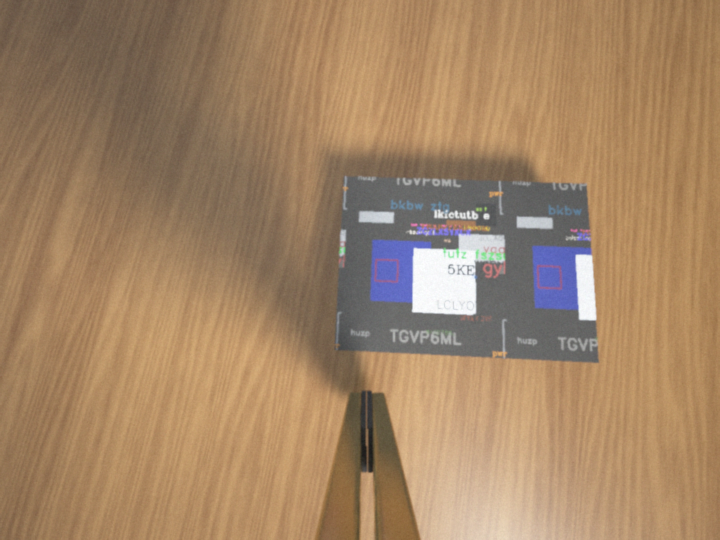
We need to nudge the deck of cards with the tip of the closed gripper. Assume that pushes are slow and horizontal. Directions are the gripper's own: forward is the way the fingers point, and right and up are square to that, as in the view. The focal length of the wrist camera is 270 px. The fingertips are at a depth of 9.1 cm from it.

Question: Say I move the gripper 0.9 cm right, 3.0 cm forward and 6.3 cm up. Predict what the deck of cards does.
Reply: It slides, and turns clockwise by about 50° (seen from above).

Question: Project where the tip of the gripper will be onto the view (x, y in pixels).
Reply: (390, 212)

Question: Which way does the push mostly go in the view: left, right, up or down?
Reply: up

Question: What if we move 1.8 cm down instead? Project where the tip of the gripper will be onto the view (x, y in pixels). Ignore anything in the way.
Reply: (367, 452)
